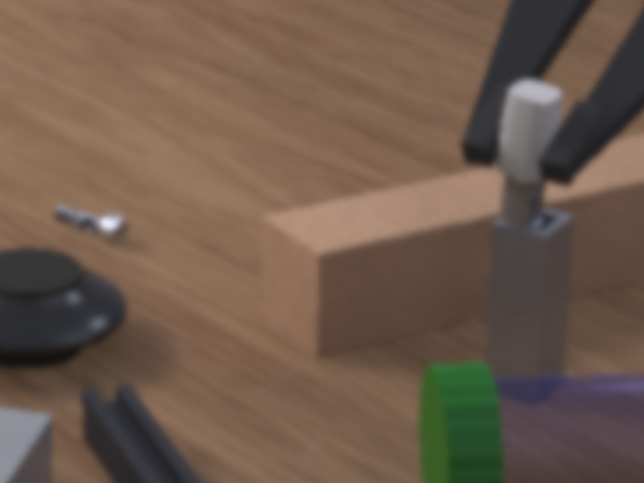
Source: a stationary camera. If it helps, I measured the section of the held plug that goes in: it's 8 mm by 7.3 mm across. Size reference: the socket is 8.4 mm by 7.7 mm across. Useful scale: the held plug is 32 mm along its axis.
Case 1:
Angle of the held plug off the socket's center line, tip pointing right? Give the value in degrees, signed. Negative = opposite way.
-4.1
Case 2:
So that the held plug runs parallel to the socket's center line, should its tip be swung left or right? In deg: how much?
4.1° right
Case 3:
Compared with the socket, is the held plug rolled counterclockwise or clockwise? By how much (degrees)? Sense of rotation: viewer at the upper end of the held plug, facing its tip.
Hard to tell from this view: somewhere between 29.0° clockwise and 17.0° counterclockwise. I'd look again from closer, or from another side.
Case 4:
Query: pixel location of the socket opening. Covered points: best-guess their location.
(532, 219)
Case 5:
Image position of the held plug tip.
(519, 219)
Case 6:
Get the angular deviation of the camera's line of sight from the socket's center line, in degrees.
66.9
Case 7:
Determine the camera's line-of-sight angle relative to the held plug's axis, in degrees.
63.3
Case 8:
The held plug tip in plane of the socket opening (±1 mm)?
yes
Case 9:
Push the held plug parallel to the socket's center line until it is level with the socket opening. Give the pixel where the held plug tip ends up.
(518, 221)
